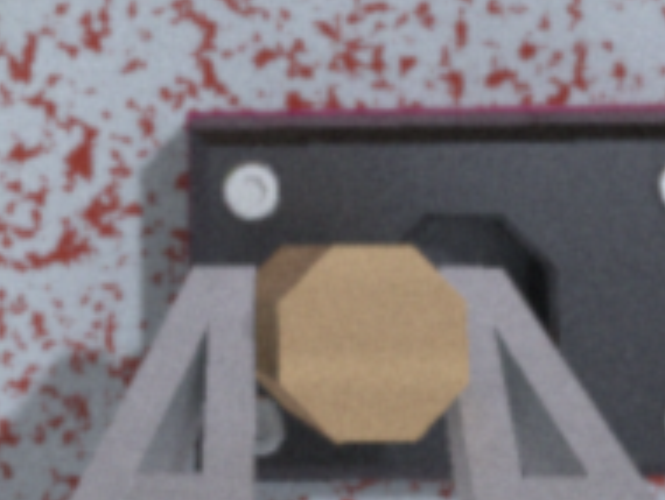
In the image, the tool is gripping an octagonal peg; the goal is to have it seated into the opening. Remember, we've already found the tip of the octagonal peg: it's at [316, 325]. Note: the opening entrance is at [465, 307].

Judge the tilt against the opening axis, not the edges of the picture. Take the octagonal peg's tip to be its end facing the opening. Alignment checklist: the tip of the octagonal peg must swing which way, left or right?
right
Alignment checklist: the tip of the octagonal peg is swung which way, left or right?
left
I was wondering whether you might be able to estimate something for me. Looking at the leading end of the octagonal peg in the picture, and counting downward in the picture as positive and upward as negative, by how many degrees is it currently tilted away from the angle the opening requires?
+6.1°
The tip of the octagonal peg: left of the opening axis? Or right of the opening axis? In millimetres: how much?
left, 13.9 mm
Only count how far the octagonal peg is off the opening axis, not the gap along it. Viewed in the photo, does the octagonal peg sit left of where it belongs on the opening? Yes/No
Yes
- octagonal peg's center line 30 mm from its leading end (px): [366, 340]
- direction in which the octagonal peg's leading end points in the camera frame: [-0.06, 0.19, 0.98]
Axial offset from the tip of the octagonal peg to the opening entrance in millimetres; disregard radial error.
Unclear from nearly end-on: about 2 to 23 mm. A side view would help.
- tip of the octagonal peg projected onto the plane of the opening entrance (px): [309, 306]
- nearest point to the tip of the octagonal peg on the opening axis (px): [481, 326]
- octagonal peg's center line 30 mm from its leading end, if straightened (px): [336, 387]
